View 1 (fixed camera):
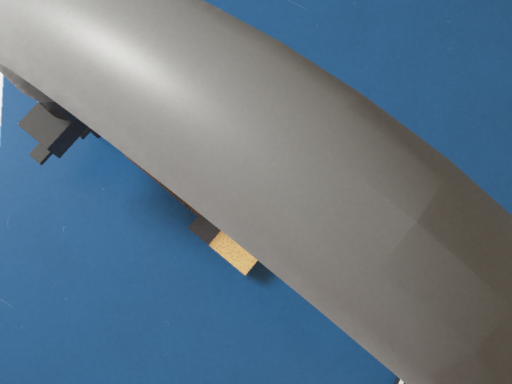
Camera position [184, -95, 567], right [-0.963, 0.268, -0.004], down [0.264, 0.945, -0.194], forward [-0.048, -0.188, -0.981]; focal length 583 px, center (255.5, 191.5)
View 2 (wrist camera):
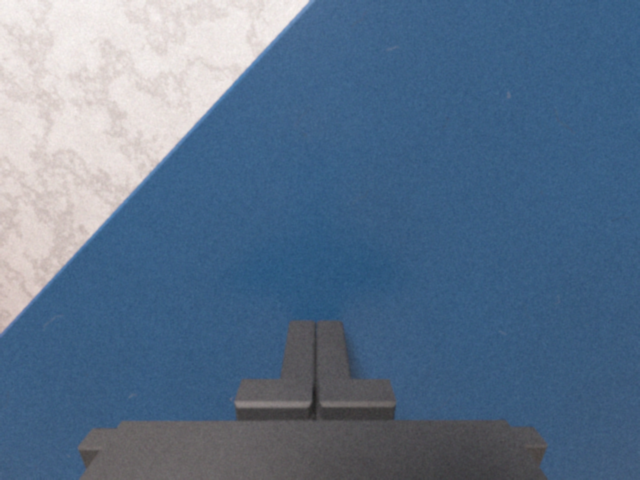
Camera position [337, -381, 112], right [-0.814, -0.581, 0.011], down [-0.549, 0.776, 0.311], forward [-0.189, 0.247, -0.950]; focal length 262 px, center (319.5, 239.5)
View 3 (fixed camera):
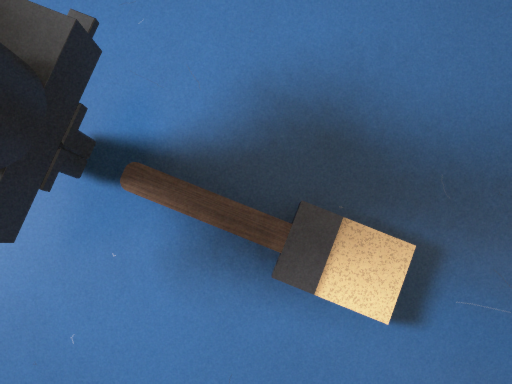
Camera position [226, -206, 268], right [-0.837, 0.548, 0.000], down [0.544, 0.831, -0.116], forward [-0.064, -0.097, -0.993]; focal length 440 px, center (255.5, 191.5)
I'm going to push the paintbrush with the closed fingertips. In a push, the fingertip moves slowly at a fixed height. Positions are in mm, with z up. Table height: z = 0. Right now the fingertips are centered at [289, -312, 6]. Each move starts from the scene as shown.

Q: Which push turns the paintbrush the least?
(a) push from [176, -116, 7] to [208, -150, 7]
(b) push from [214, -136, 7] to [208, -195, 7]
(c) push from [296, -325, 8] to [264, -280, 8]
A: (c)

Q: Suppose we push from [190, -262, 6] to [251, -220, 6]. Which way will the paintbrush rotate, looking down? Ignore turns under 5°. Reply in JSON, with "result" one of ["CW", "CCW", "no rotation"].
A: {"result": "CCW"}

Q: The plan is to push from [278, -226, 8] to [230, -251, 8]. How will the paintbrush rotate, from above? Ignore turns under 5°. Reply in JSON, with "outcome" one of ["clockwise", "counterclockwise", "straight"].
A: {"outcome": "clockwise"}
